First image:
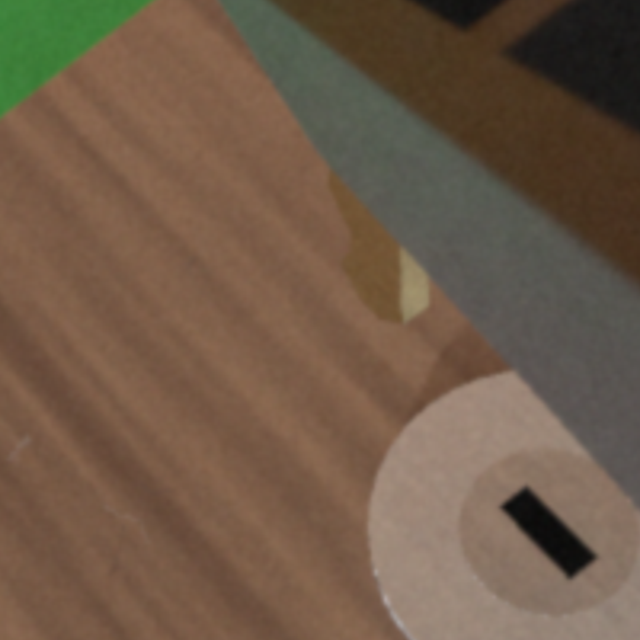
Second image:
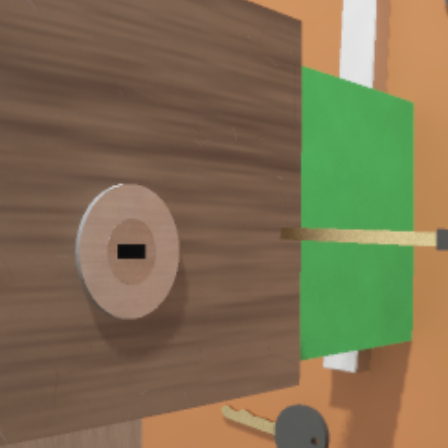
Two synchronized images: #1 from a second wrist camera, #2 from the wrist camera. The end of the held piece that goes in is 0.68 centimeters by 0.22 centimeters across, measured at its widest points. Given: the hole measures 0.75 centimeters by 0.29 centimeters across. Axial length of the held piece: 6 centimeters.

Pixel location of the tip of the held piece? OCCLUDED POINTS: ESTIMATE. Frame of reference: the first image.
(381, 299)
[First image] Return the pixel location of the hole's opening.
(548, 532)
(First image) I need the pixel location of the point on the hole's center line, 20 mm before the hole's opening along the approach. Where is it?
(552, 438)
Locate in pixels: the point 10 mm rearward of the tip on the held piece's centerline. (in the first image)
(377, 233)
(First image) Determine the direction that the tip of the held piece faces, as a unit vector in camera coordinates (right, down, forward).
[0.25, 0.50, 0.83]
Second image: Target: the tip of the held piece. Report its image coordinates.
(283, 233)
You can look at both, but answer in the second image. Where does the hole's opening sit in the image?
(132, 251)
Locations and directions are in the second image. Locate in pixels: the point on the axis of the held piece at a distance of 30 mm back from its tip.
(432, 239)
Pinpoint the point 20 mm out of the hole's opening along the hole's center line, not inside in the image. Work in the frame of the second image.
(208, 251)
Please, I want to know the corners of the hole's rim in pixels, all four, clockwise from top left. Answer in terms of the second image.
(117, 244), (146, 244), (146, 258), (117, 259)
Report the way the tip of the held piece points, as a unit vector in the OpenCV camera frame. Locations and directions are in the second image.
[-0.81, -0.07, 0.59]
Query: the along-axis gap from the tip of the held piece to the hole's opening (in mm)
27.2 mm
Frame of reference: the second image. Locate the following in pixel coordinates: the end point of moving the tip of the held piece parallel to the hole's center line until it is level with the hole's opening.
(177, 234)
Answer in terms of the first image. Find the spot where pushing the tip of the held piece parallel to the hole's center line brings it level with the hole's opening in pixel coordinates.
(397, 439)
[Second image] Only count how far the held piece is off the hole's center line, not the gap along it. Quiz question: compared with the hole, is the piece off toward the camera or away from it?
Away from it
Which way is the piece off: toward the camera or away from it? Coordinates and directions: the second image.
Away from the camera, 12.5 mm.
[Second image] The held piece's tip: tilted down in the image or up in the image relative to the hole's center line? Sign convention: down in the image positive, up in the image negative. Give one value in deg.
-2
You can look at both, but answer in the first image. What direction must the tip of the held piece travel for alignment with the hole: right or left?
Right
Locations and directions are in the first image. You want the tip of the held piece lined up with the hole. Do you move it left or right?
Right
